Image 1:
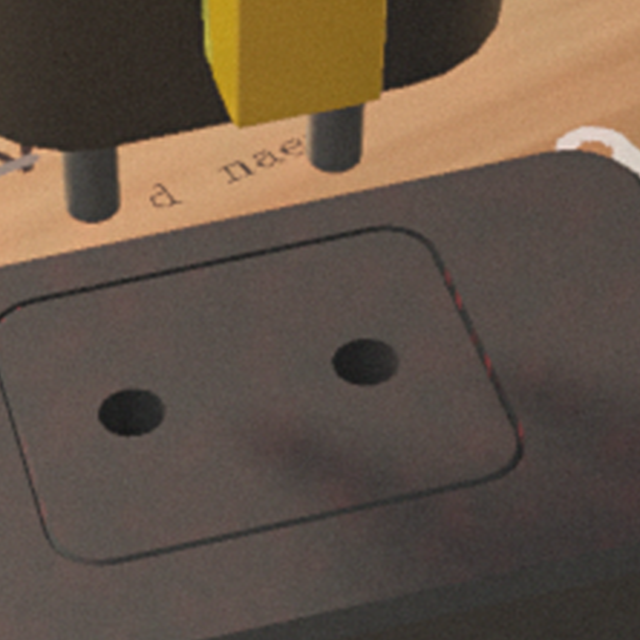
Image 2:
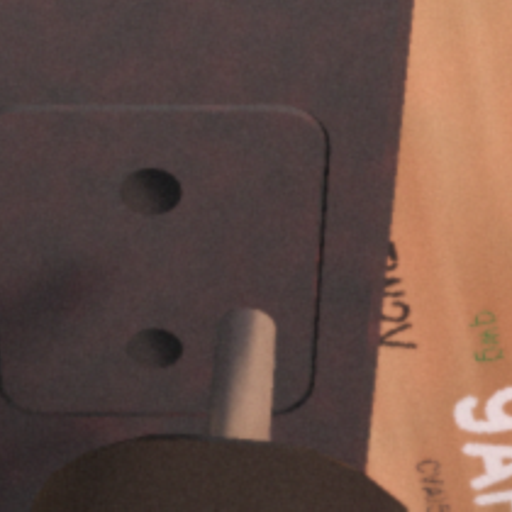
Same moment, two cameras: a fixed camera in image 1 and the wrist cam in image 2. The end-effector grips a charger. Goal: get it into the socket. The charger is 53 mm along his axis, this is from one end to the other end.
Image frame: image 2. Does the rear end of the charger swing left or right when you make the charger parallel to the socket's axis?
right
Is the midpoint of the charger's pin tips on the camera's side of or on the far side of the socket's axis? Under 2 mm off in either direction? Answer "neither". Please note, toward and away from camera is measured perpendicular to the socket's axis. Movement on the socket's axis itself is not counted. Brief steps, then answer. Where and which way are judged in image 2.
Image 2: tip at x=244, y=410, socket at x=152, y=273
Image 1: tip at x=214, y=182, socket at x=249, y=387
Let g be the gap along the axis, d the offset away from image 2's camera, and s the offset to the right in image 2
s ≈ 7.7 mm
In image 2 it looks 10.1 mm out along the axis: 0.7 g + 0.71 d - 0.03 s = 10.1
In image 1 it looks -2.0 mm across the axis (right is positive): 0.97 d - 0.23 s = -2.0
Solving: g = 15.0 mm, d = -0.2 mm
Answer: neither
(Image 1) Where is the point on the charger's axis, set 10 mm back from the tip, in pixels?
x=213, y=88
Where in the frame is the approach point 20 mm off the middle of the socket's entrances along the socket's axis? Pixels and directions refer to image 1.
x=241, y=195
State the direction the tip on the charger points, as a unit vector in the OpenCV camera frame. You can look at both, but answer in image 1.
[0.05, 0.58, 0.81]
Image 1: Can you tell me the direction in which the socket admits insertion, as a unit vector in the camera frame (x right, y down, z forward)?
[0.08, 0.66, 0.75]
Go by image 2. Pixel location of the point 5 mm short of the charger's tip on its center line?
x=239, y=464
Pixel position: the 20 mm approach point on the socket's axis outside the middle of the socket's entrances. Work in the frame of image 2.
x=144, y=467
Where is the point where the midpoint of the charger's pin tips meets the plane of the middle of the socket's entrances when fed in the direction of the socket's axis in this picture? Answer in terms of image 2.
x=238, y=271
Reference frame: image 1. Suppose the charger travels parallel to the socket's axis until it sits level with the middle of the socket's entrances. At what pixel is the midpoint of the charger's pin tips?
x=221, y=322
